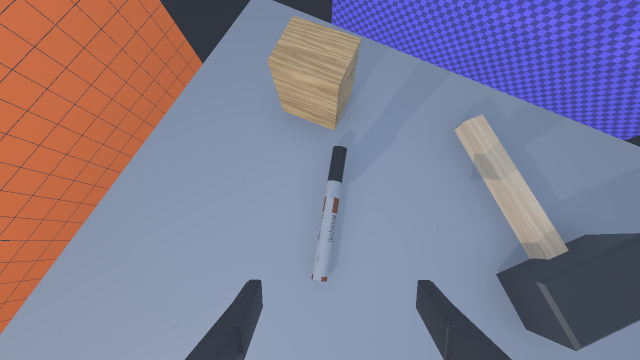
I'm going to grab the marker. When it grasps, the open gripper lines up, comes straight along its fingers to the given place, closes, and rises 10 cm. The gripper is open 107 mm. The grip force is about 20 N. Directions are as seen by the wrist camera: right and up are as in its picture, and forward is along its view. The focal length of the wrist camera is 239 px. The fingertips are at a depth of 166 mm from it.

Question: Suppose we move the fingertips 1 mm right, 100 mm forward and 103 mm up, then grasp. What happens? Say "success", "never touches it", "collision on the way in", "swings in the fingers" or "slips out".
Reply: success

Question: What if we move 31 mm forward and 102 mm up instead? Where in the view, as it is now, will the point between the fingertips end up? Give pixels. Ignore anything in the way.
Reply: (335, 151)

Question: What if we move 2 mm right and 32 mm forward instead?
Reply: (338, 275)

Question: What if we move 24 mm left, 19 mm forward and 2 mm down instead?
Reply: (306, 285)

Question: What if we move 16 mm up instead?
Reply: (339, 271)
